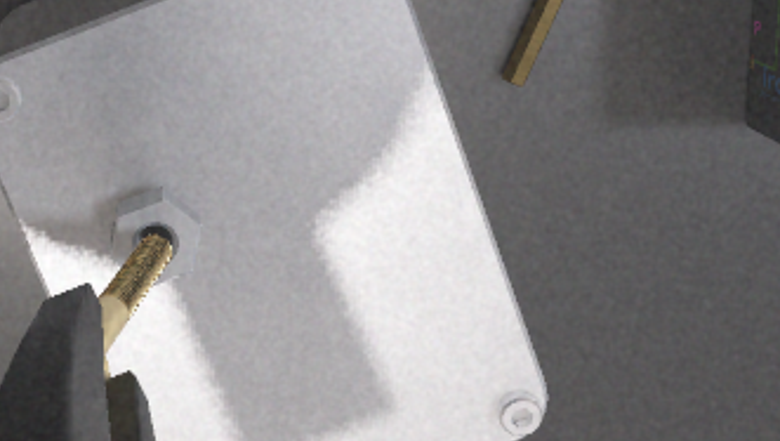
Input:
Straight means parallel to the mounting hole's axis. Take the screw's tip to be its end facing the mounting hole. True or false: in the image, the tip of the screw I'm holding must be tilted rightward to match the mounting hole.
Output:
False
